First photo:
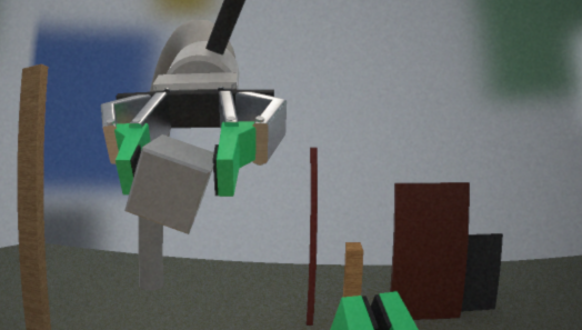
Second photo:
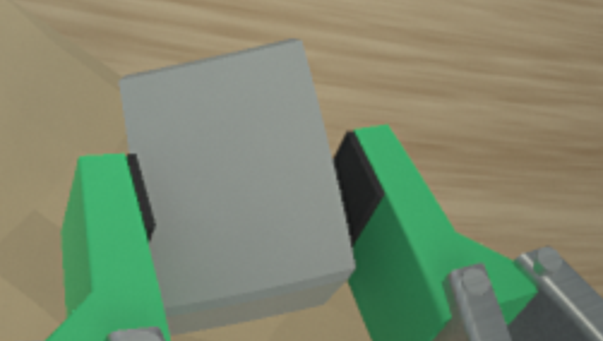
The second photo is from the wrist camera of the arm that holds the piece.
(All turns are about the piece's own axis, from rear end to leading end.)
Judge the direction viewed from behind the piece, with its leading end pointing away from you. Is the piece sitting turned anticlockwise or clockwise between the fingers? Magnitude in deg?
anticlockwise, 20 degrees
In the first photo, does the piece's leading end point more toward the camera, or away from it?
toward
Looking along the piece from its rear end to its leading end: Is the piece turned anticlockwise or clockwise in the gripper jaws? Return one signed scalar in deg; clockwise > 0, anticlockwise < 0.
-20
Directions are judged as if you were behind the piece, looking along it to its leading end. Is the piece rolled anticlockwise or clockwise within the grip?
anticlockwise
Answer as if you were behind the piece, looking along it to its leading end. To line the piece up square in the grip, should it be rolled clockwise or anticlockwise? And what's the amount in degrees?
clockwise, 20 degrees
